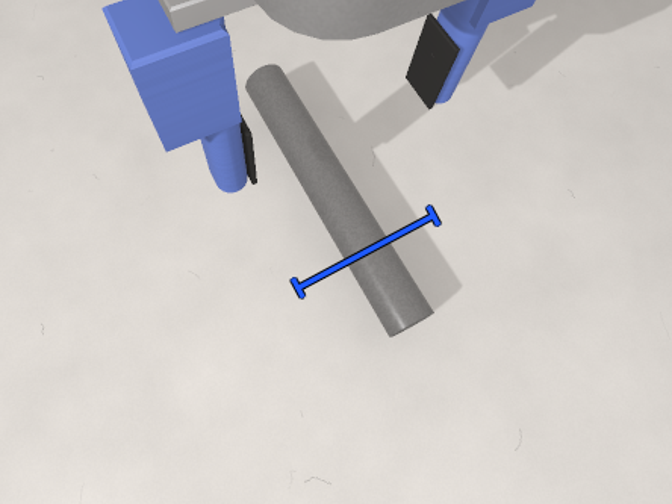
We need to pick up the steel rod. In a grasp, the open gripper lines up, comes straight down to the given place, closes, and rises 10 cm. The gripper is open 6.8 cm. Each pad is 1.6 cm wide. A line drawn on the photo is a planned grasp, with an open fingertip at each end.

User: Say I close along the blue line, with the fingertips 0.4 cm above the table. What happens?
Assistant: It's held firmly, and lifts cleanly.
